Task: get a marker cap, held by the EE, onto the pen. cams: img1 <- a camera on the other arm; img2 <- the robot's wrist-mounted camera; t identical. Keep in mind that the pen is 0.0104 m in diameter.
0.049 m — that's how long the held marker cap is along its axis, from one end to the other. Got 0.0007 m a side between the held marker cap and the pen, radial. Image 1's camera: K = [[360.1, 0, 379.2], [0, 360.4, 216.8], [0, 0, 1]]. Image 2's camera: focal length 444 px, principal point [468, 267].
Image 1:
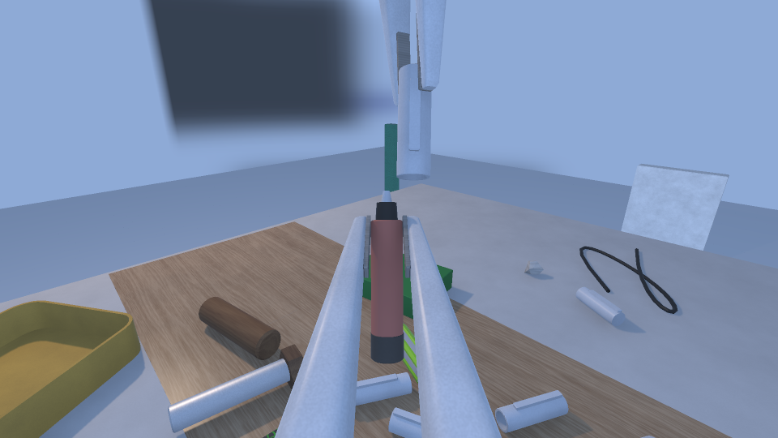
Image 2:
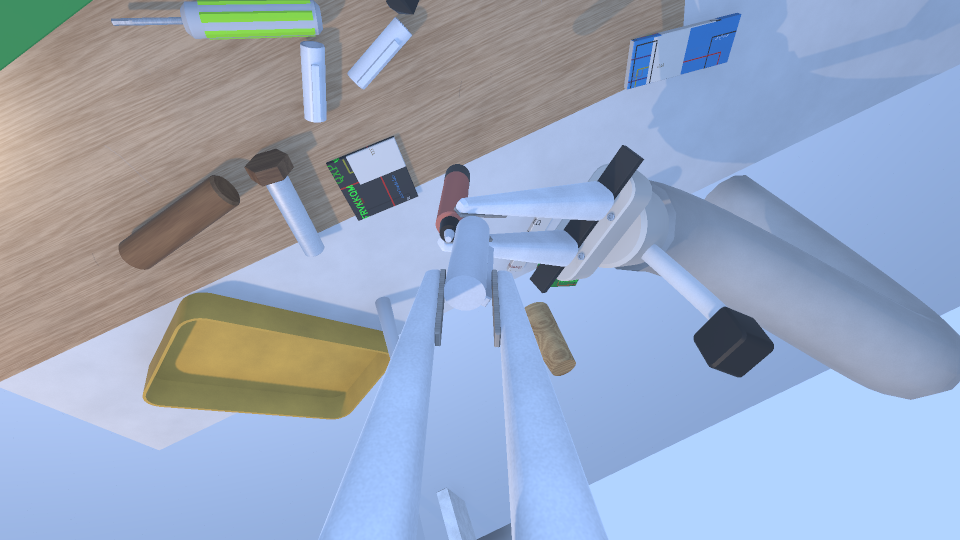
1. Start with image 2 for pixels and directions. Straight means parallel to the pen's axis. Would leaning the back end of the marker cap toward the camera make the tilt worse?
Yes
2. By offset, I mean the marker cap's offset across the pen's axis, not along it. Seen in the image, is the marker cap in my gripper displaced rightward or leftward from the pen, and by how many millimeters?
Rightward, 10.7 mm
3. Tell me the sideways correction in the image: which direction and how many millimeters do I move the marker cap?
Left, 10.7 mm
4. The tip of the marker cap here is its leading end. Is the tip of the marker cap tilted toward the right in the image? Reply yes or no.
yes
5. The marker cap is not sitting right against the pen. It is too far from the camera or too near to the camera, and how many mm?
Too near to the camera, by 9.0 mm.
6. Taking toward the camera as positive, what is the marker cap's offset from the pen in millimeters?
9.0 mm
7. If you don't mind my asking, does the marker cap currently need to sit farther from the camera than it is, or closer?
farther
